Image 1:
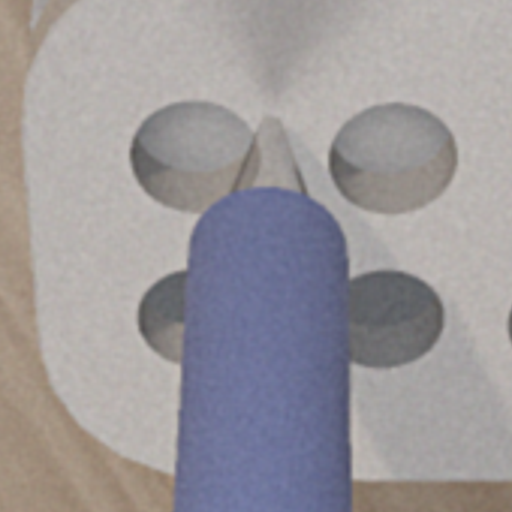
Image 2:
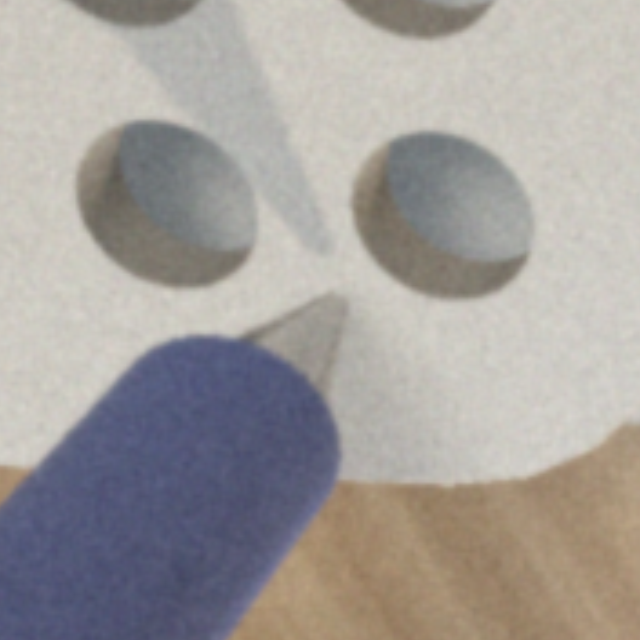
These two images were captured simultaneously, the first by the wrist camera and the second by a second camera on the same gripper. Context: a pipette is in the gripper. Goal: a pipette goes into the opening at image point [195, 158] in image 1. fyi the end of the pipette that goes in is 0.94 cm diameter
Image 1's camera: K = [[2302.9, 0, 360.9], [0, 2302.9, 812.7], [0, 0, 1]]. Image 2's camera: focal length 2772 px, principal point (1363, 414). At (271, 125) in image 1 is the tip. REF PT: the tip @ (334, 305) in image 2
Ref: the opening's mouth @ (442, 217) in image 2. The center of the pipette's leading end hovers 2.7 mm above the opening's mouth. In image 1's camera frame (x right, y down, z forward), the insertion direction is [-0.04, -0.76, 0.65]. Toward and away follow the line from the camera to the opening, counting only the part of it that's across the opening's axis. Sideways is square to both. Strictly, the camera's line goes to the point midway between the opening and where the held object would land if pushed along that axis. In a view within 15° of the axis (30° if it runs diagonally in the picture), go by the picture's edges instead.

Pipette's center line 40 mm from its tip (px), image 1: (264, 432)
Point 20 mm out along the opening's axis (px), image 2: (326, 352)
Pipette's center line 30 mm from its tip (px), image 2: (144, 537)
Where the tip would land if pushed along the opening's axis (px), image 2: (349, 287)
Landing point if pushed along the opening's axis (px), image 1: (270, 107)

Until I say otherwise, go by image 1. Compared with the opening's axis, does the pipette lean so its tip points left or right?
Right

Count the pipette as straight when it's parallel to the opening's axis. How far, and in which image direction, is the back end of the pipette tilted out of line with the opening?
2° to the left

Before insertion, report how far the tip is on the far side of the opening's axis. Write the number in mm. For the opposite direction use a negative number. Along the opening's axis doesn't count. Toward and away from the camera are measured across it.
-5.1

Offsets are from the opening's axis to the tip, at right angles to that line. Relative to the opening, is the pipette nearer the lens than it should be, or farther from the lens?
Nearer

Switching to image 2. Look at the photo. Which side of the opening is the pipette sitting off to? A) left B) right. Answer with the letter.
A

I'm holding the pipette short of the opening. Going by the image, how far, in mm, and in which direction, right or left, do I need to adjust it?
1.4 mm, right
